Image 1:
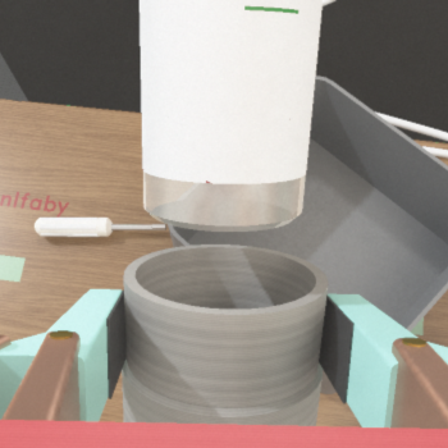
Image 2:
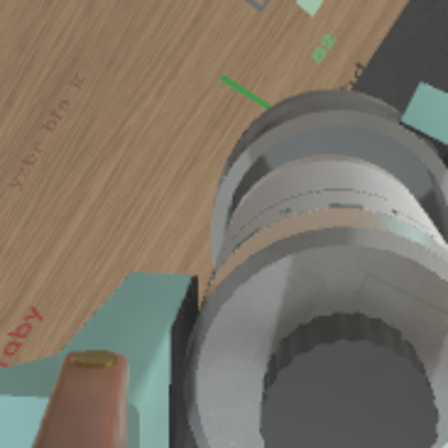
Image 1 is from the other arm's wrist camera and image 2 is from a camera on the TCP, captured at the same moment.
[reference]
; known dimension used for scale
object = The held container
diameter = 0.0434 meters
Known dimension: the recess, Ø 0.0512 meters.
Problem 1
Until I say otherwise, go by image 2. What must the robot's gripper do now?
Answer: It's lined up and straight, so push it straight in.
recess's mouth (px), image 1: (225, 273)
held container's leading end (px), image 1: (222, 213)
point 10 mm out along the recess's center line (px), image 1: (226, 239)
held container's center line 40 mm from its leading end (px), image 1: (228, 55)
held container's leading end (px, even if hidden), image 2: (327, 257)
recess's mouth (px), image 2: (337, 239)
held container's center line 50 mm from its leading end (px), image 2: (336, 325)
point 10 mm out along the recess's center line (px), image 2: (339, 249)
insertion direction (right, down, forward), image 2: [0.01, -0.23, 0.97]
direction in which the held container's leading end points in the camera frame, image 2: [0.01, -0.23, 0.97]
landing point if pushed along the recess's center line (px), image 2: (325, 240)
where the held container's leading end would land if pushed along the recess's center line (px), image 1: (219, 270)
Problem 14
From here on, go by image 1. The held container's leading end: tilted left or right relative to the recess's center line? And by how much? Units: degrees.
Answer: 0°
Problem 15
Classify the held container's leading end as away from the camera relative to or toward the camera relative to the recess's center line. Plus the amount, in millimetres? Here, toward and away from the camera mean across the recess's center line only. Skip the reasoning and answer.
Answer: away, 2.3 mm
